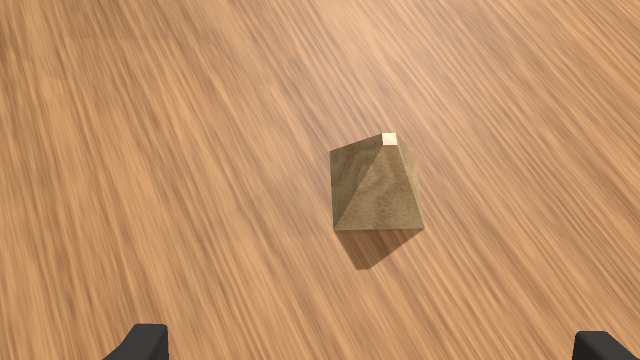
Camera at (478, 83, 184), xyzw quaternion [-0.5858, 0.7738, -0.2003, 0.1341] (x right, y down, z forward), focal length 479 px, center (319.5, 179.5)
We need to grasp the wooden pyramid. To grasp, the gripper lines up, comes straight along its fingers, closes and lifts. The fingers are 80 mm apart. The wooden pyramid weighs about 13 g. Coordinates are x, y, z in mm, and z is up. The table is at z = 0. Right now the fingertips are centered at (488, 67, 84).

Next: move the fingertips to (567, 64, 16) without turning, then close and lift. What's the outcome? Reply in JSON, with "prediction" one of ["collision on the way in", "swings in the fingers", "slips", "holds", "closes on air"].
{"prediction": "collision on the way in"}

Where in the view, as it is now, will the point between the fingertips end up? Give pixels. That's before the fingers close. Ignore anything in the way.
(292, 175)

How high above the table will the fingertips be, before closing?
16 mm

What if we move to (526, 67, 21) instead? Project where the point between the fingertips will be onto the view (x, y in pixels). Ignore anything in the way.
(313, 269)

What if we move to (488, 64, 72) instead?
(377, 357)
